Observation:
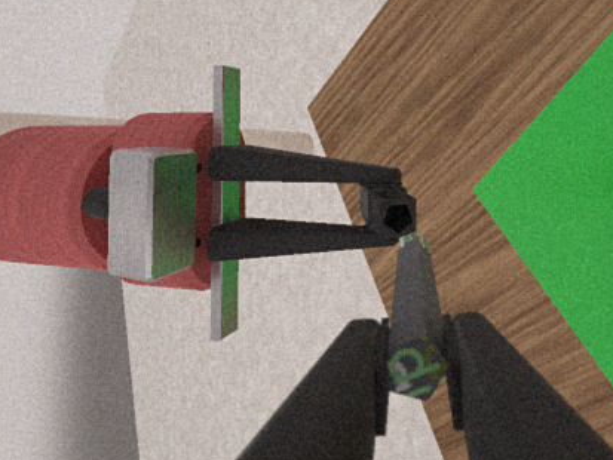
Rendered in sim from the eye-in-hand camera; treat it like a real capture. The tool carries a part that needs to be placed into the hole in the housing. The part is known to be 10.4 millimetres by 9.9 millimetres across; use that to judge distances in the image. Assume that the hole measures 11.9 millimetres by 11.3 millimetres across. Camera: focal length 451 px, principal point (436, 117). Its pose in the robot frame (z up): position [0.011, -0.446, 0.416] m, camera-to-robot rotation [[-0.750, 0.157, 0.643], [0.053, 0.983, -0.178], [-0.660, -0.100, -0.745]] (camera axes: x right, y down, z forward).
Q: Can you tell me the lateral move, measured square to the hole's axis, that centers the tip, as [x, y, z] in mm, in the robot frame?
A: [-1.1, -4.2, -0.5]
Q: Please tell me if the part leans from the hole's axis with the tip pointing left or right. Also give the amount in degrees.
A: 13.2° right
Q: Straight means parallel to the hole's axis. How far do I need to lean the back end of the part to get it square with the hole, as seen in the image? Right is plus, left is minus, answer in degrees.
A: 13.2°
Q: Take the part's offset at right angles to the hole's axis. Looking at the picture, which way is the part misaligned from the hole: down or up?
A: Down
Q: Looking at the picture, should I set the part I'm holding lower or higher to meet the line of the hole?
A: higher
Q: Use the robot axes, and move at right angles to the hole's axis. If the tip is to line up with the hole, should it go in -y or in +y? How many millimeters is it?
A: 4.2 mm -y
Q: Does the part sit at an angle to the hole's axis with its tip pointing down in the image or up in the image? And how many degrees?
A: 0.9° down
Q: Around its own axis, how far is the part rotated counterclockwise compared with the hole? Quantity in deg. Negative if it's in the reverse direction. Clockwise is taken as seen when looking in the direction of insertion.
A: 19.1
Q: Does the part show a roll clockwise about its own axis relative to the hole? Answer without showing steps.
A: no
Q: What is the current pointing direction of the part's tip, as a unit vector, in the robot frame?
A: [0.69, -0.14, -0.71]
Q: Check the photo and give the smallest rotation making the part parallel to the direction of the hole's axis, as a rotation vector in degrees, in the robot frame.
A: [-2, -13, 0]
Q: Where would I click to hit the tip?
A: (413, 247)
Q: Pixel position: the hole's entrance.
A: (398, 217)
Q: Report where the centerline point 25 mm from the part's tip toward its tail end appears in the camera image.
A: (413, 269)
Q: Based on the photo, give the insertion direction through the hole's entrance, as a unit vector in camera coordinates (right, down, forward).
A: [-0.28, 0.03, 0.96]
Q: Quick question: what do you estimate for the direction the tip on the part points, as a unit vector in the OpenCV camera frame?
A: [-0.06, 0.04, 1.00]
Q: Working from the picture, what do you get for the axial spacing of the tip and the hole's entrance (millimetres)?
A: 28.6
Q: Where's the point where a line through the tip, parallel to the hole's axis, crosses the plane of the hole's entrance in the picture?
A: (395, 228)
